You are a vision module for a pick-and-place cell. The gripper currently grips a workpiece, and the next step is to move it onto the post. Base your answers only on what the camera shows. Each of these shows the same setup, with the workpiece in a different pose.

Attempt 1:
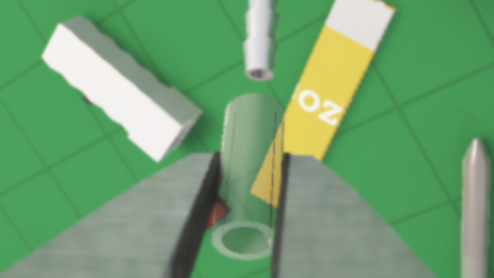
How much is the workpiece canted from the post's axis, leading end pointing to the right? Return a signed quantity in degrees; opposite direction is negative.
+1.0
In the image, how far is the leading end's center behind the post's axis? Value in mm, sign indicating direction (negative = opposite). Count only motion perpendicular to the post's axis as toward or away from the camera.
-8.0
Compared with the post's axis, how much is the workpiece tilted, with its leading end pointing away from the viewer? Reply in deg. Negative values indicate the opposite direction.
+19.2
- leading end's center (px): (255, 112)
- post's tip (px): (259, 74)
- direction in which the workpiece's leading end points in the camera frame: [-0.01, -0.72, 0.69]

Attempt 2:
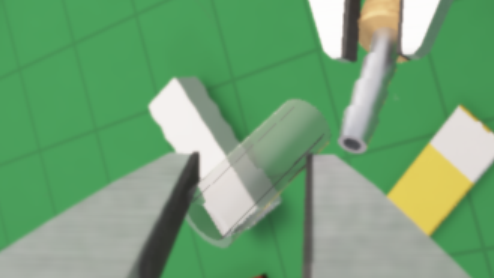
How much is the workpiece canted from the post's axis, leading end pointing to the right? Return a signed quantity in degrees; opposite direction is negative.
+18.9
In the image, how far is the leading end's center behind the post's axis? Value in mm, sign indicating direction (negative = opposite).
-4.4
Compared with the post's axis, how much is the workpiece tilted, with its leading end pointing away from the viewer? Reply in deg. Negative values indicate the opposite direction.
+5.7
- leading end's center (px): (307, 122)
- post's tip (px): (352, 144)
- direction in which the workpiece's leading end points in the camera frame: [0.57, -0.56, 0.60]
